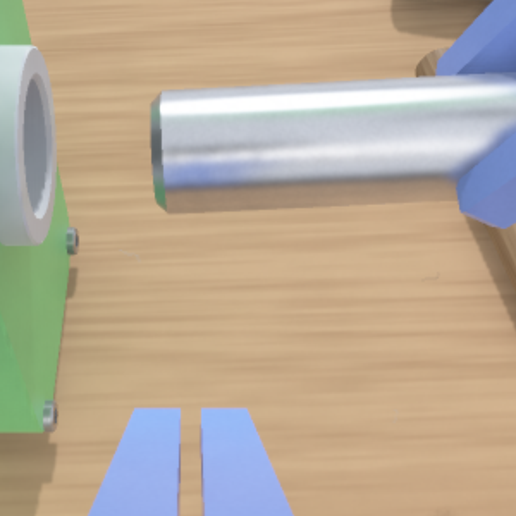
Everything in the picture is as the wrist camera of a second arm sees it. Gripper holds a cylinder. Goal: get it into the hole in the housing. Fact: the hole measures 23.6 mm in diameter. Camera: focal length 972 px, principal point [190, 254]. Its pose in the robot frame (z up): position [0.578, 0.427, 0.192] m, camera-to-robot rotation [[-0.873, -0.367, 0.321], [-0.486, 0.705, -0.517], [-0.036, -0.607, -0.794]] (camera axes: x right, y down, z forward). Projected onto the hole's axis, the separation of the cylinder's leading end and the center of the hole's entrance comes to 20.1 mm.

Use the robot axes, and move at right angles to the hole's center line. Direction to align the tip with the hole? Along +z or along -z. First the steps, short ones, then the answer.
Move toward the bottom of the picture ≈ -1.3 mm, along [-0.34, 0.64, -0.69]
Move to the far side ≈ -3.5 mm, along [0.32, -0.61, -0.72]
z: -1.3 × -0.69 + -3.5 × -0.72 = 3.4 mm
Final answer: +z
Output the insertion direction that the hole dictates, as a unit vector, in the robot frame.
[0.89, 0.46, 0.00]
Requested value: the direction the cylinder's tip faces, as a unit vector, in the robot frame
[0.86, 0.50, -0.02]
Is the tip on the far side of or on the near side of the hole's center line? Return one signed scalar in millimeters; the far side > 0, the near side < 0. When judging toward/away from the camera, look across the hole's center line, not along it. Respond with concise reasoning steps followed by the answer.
Tip at [154, 153], hole at [39, 146]
Gap along the axis ≈ 20.1 mm
Pushed straight in, it lands at [43, 154]
Its miss has a component of 3.9 px to the far side
Scale that way ≈ 1.1 px/mm
Offset = 3.9 / 1.1 = 3.5 mm
Final answer: 3.5
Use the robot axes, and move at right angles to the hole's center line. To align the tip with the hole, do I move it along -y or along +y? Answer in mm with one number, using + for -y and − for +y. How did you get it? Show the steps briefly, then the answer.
Move toward the bottom of the picture ≈ -1.3 mm, along [-0.34, 0.64, -0.69]
Move to the far side ≈ -3.5 mm, along [0.32, -0.61, -0.72]
y: -1.3 × 0.64 + -3.5 × -0.61 = 1.3 mm
Final answer: -1.3
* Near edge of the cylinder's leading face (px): [151, 153]
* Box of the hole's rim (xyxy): [24, 78, 51, 213]
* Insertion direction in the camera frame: [-1.00, 0.00, 0.04]
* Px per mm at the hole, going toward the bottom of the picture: 5.7
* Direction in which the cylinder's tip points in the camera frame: [-1.00, 0.05, 0.03]
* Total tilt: 3°
